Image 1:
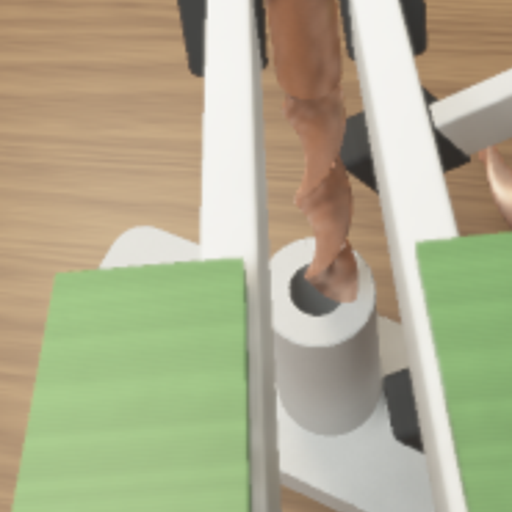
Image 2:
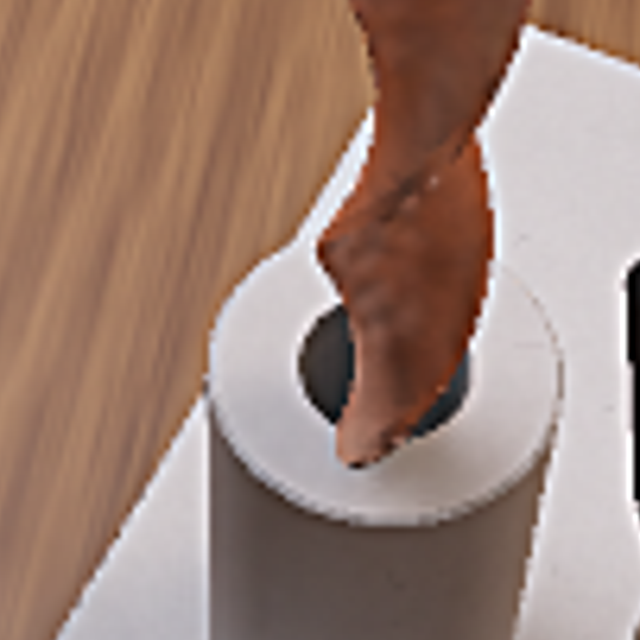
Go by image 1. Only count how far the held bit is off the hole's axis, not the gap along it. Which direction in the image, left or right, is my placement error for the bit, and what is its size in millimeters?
Right, 3 mm
